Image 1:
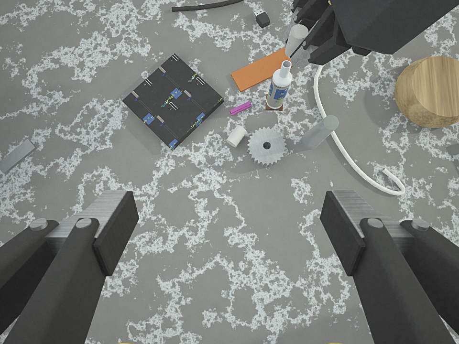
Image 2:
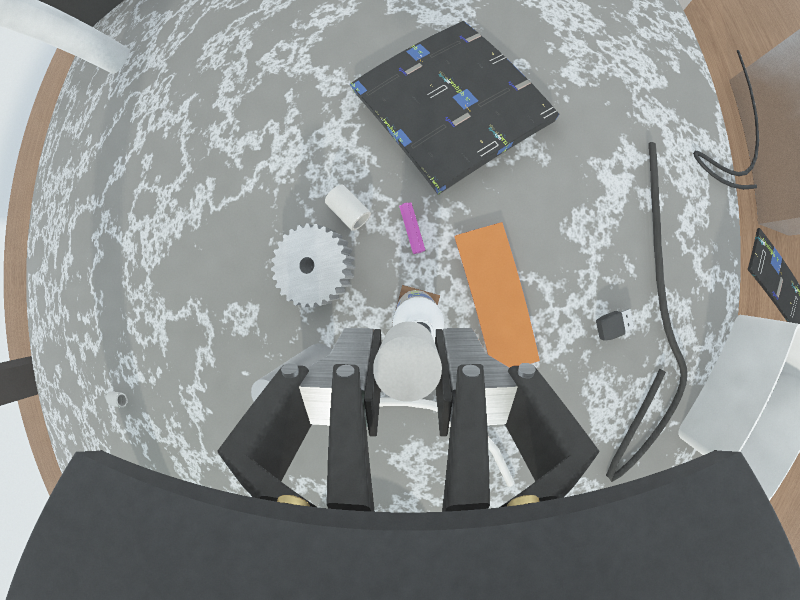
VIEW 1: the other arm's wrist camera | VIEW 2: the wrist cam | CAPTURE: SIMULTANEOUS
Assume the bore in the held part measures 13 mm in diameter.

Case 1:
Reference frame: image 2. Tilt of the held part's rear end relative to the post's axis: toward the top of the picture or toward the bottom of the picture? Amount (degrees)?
1 deg up

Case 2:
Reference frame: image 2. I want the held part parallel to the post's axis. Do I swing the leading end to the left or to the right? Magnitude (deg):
0 deg
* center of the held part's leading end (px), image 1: [292, 52]
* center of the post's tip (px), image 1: [286, 64]
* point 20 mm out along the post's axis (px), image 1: [291, 51]
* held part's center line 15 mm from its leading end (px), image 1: [296, 41]
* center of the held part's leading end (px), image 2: [408, 346]
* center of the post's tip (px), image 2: [420, 333]
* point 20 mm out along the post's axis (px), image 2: [421, 344]
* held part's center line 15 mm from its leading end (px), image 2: [408, 358]
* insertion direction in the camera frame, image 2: [0.00, -0.11, 0.99]
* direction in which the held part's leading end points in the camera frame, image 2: [0.01, -0.08, 1.00]
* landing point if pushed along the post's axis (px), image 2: [408, 333]
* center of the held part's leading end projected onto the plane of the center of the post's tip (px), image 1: [287, 67]
